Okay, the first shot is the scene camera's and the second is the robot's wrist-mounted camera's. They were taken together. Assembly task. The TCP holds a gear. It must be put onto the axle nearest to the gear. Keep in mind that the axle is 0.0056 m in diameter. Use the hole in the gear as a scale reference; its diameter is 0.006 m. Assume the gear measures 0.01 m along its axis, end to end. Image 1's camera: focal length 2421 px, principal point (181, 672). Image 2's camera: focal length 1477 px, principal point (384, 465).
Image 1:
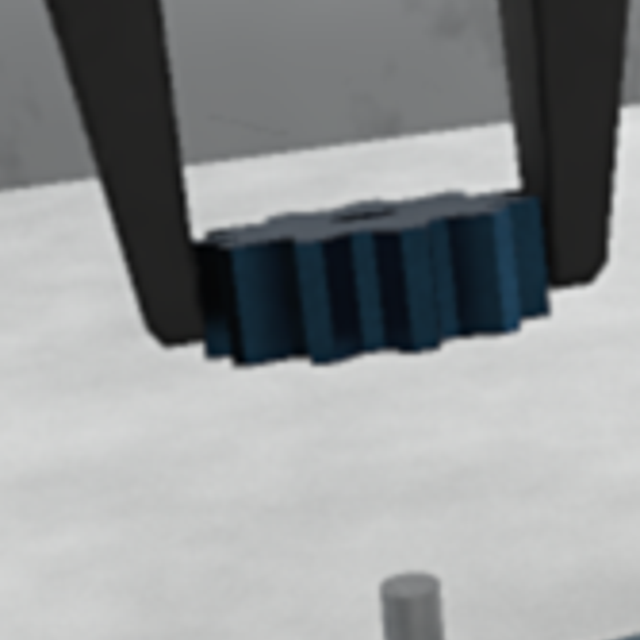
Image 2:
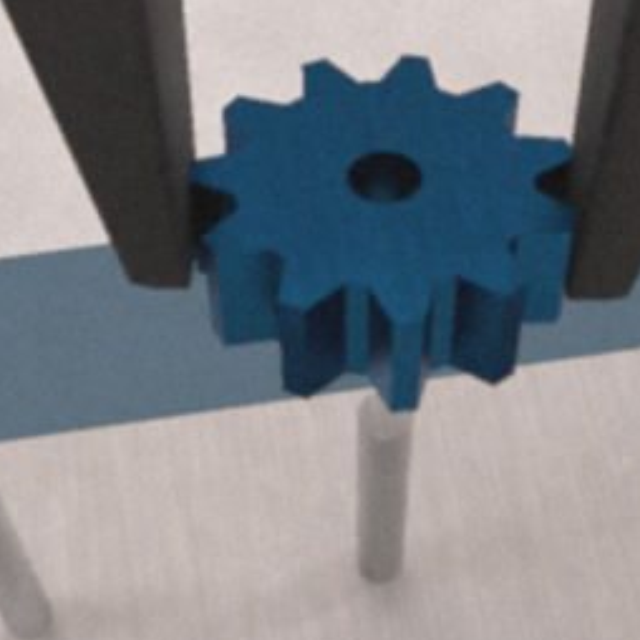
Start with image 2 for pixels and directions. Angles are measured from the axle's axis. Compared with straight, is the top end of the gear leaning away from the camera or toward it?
Away

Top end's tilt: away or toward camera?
away

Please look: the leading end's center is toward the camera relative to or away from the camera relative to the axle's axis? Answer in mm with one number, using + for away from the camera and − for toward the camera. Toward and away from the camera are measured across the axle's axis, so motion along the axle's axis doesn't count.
0

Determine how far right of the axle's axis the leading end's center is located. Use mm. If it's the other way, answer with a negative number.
-1

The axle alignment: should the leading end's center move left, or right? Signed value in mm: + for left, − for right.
-1
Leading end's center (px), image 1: (376, 334)
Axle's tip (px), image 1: (409, 584)
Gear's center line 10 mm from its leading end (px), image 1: (363, 218)
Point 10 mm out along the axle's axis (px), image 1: (399, 481)
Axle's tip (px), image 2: (385, 415)
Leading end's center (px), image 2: (382, 270)
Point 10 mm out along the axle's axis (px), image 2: (387, 360)
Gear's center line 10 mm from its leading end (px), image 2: (384, 178)
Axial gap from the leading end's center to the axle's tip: 24 mm
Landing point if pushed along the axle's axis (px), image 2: (377, 413)
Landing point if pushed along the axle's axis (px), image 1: (400, 585)

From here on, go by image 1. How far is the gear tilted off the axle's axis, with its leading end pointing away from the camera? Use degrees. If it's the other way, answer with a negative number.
-8.7

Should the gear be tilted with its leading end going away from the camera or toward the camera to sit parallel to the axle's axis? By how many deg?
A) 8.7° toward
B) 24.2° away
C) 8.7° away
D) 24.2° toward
C
